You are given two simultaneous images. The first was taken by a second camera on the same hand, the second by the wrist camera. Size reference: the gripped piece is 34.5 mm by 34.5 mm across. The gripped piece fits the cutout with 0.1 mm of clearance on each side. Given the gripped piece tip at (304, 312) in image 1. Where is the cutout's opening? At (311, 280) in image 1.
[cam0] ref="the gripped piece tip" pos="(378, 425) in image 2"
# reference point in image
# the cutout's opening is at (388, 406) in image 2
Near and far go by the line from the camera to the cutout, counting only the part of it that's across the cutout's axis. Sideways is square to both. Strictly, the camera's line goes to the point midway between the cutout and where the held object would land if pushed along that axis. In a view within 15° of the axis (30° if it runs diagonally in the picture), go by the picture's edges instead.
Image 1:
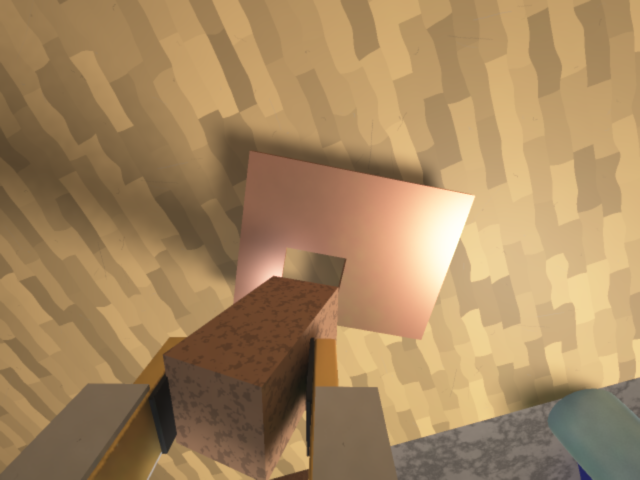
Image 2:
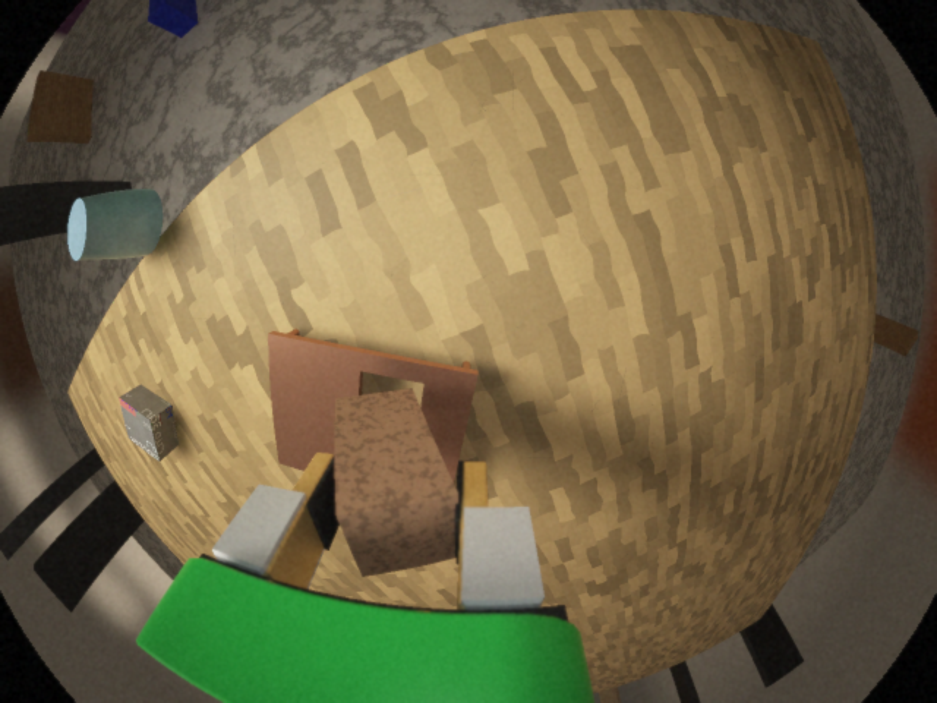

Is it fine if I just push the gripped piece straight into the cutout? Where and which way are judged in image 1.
No. Tilt the gripped piece's tail end 21° to the right, pivoting on its leading end. Roll it 11° clockwise, as seen from its tail end. Move the gripped piece 2 mm to the right and 5 mm toward the viewer. Then slide it straight in.
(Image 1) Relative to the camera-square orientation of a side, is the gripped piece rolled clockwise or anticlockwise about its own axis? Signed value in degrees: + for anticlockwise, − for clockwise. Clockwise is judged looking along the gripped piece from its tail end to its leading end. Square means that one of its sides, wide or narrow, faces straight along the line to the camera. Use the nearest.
35
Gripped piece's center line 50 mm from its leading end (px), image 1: (245, 381)
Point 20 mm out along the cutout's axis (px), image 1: (309, 297)
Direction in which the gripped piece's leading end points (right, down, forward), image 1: [0.36, -0.25, 0.90]
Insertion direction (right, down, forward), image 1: [0.01, -0.33, 0.94]
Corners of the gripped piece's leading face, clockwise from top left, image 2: (335, 398), (412, 388), (417, 448), (349, 459)
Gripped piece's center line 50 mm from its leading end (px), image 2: (395, 505)
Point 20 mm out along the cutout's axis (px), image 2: (379, 425)
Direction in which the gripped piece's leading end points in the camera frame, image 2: [-0.34, -0.37, 0.87]
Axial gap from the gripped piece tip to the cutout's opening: 27 mm
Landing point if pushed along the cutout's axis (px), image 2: (391, 399)
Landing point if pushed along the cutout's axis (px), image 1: (307, 286)
